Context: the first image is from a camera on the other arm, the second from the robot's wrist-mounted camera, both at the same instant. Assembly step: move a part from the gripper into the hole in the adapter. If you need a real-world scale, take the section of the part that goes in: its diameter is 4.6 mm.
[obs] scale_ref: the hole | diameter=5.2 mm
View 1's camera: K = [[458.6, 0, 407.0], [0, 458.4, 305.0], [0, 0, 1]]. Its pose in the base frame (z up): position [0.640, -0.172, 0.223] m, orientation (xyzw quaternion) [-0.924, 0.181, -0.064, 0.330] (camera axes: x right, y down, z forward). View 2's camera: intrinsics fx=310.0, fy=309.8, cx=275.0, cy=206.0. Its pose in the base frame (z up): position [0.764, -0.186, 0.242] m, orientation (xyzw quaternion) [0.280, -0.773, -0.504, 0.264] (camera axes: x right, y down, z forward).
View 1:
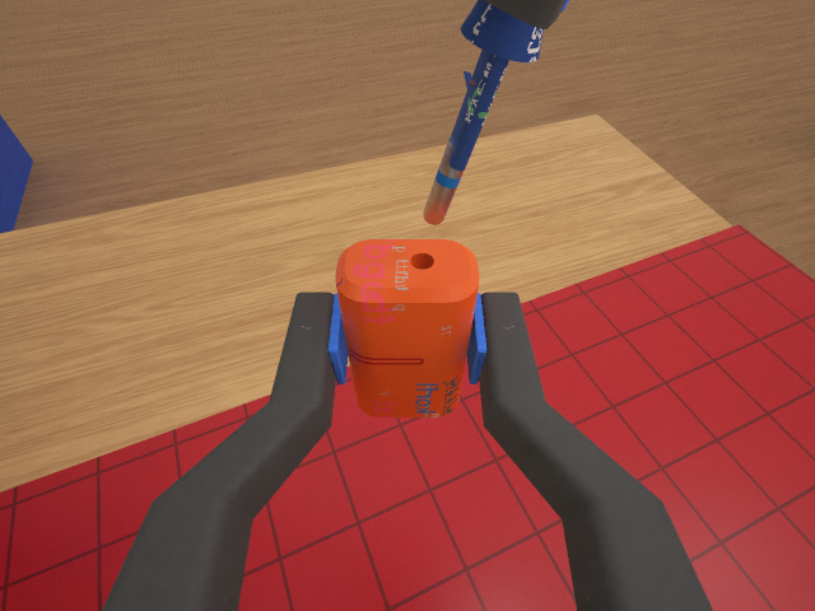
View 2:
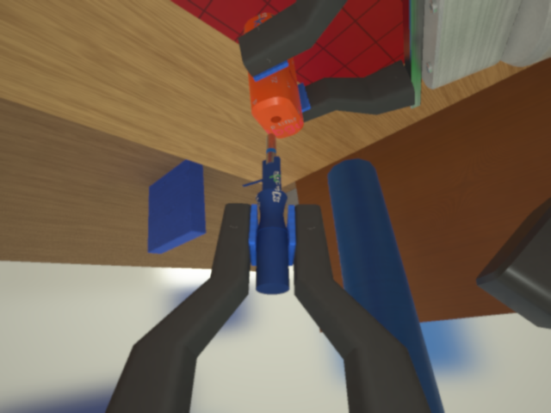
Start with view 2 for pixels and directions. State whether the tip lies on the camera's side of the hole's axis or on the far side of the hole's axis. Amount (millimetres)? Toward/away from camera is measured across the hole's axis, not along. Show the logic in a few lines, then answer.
View 2: tip at (271, 136), hole at (276, 119)
View 1: tip at (432, 218), hole at (422, 261)
Let g be the gap along the axis, d the offset away from view 2's camera, and s the offset to the right in view 2
s ≈ -3.2 mm
In view 2 it looks 7.1 mm out along the axis: 0.81 g + 0.58 d + 0.01 s = 7.1
In view 1 it looks 1.8 mm across the axis (right is positive): -0.96 d - 0.29 s = 1.8
Solving: g = 9.5 mm, d = -0.9 mm
Answer: camera's side, 0.9 mm

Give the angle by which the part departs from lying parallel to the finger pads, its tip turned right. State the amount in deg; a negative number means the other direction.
-1

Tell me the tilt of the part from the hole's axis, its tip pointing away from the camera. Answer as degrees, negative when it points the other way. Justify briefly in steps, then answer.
If it were straight, the part would be seen about 57° from end-on
It's seen about 43° from end-on
Its tail end leans 57 - 43 = 14° towards the camera, so its tip points away from the camera
Answer: 14

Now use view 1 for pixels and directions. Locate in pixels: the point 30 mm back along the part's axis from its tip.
(487, 74)

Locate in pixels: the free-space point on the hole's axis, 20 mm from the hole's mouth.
(424, 182)

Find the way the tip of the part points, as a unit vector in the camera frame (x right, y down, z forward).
[-0.25, 0.62, 0.74]

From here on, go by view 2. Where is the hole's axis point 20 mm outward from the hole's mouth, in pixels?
(280, 156)

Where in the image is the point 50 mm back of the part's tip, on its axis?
(272, 231)

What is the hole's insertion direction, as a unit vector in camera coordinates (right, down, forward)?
[-0.10, -0.93, 0.35]

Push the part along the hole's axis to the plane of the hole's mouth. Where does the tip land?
(269, 119)

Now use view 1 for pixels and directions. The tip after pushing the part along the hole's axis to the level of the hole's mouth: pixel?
(430, 252)
